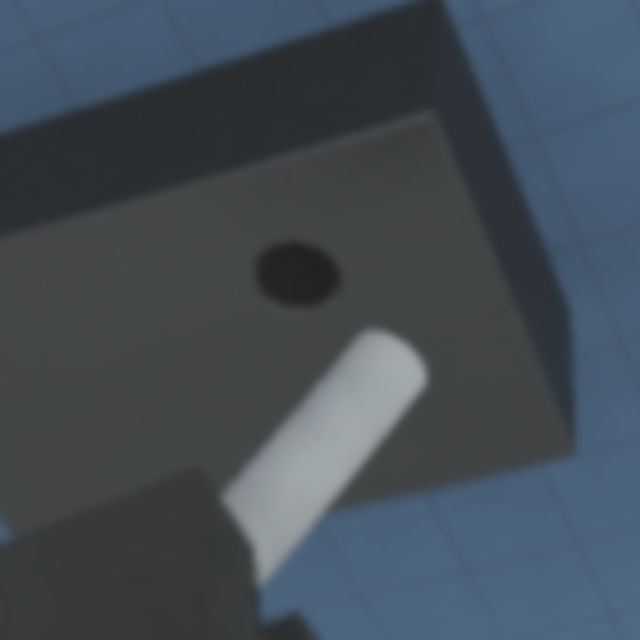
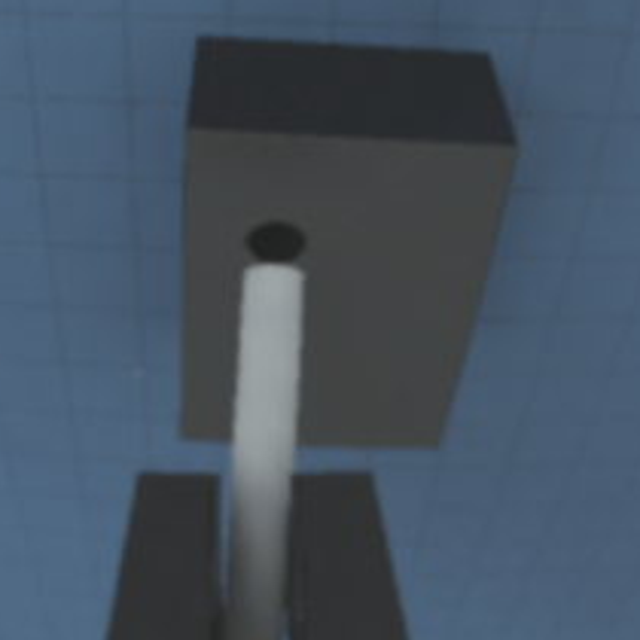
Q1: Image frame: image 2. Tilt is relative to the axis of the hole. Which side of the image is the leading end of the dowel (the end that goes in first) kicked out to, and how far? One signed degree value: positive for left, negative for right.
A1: -3°
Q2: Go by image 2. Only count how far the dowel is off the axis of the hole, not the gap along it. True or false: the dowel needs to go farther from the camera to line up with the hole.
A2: True
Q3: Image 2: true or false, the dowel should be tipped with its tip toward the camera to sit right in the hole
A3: false
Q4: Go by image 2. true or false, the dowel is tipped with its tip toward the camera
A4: true
